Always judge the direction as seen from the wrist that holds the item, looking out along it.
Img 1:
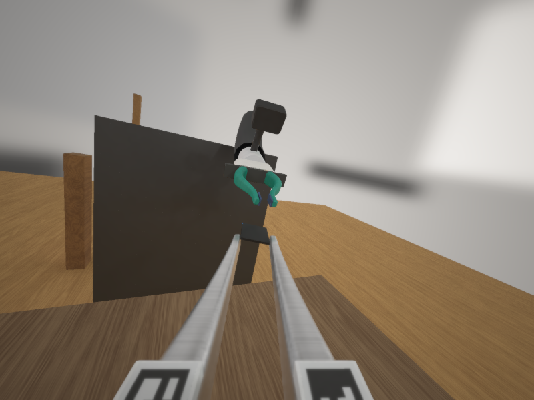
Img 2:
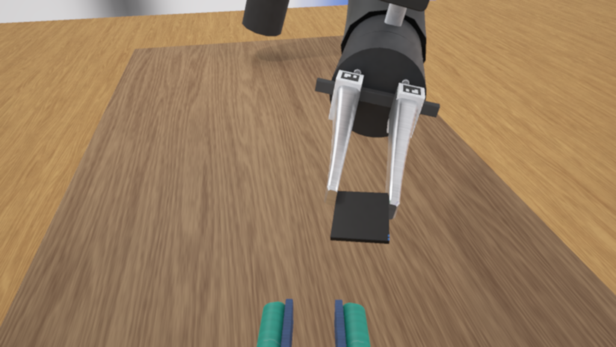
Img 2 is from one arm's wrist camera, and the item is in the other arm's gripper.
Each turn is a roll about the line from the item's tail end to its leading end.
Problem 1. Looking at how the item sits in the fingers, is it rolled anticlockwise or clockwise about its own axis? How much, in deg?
clockwise, 12°
